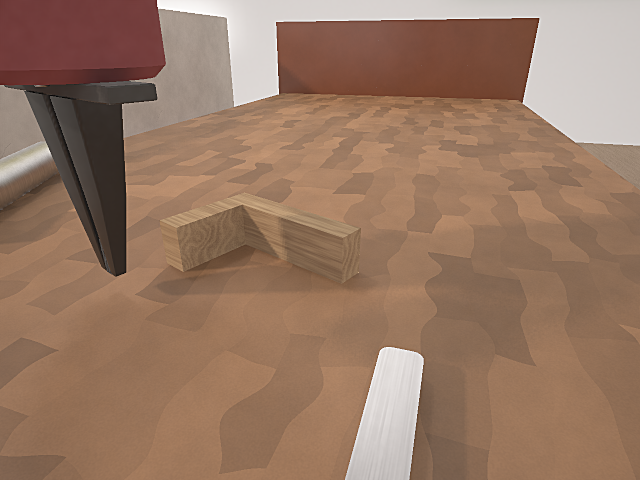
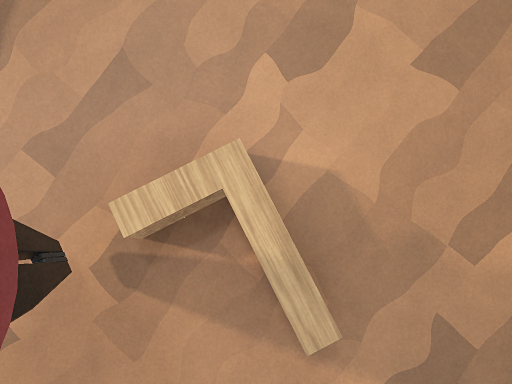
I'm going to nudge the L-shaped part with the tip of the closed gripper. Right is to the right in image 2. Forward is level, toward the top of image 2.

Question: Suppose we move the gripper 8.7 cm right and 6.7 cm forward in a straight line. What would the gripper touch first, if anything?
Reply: The L-shaped part
